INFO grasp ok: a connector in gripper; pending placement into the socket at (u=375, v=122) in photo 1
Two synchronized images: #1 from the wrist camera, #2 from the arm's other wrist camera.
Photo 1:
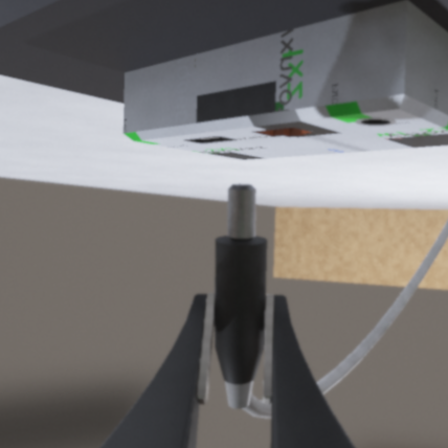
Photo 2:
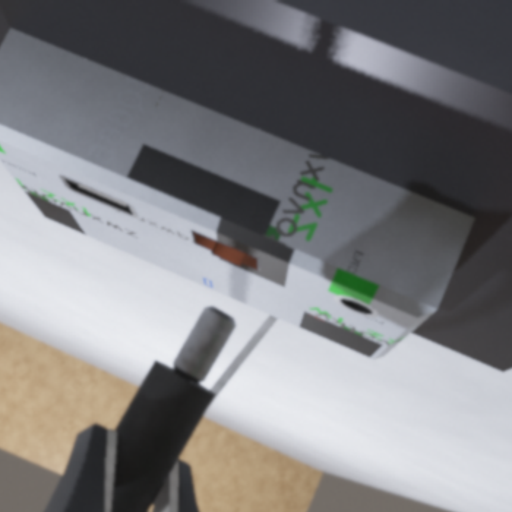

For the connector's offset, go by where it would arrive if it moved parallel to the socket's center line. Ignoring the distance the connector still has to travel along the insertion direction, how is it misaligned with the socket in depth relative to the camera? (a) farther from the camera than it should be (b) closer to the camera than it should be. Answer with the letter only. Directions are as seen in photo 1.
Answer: b
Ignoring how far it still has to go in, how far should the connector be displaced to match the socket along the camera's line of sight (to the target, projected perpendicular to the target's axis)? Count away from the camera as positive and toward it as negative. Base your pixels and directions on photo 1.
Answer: +4.4 mm
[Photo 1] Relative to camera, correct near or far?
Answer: Far
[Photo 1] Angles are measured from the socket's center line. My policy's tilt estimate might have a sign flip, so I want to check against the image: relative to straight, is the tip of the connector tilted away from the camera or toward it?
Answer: The tip is tilted toward the camera.
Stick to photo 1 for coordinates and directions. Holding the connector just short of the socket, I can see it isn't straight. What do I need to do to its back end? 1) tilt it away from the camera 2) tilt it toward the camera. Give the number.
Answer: 2
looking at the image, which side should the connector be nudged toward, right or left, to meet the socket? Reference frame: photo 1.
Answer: right
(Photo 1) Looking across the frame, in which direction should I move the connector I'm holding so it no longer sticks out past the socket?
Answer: To the right.
